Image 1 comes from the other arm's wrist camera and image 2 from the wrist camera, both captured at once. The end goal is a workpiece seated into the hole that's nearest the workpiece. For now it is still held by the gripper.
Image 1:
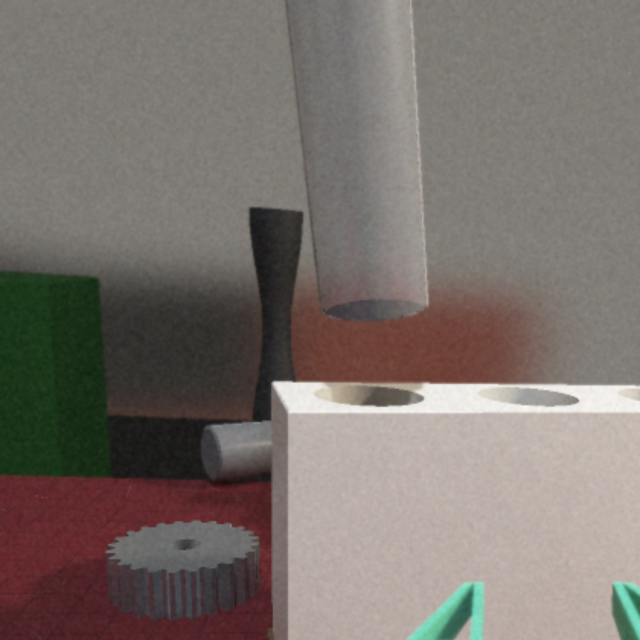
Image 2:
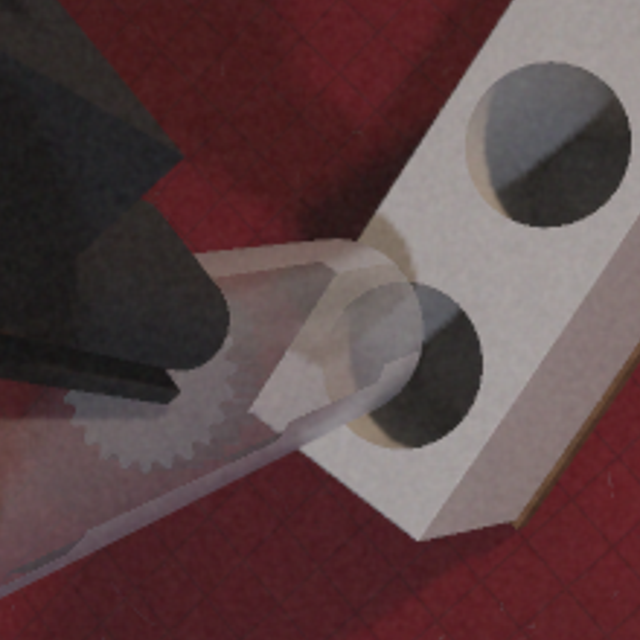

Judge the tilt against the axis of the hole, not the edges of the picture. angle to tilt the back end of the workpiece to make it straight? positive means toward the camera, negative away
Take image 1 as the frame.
-9°
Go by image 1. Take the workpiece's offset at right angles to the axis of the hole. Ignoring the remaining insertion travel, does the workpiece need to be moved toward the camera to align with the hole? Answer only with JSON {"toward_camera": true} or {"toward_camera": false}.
{"toward_camera": true}
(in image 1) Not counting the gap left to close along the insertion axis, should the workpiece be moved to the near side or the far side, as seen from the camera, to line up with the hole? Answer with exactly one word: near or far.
near
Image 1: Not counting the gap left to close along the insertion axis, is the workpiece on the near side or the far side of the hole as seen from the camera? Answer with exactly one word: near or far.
far
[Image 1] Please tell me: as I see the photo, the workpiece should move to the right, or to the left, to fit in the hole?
To the left
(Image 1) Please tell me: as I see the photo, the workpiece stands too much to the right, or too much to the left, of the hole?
Too much to the right
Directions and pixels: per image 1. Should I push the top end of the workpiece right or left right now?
Right
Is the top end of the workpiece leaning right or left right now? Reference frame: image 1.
Left
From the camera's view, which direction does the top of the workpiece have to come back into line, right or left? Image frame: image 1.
Right
